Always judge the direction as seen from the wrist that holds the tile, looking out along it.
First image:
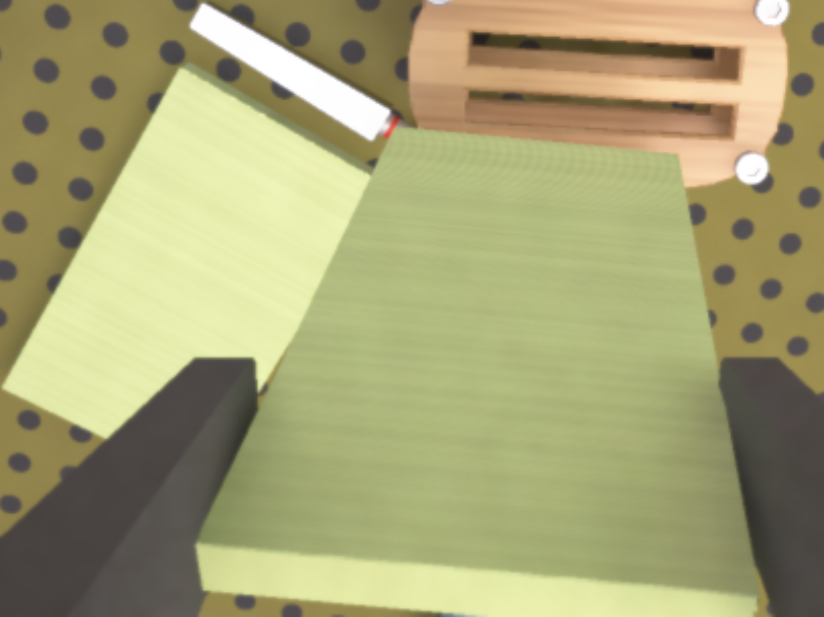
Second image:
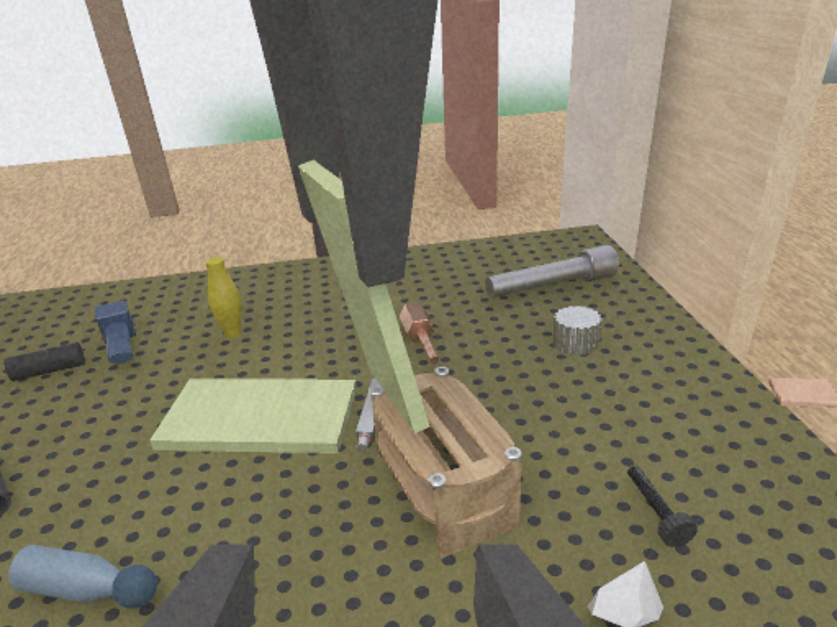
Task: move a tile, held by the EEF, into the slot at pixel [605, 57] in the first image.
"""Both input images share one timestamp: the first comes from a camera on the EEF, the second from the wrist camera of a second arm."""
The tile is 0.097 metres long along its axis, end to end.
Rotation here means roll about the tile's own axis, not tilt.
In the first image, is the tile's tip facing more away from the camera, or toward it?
away

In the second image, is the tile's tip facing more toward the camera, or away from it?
away

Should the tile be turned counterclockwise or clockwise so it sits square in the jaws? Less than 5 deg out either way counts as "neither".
neither

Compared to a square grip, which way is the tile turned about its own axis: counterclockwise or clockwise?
clockwise
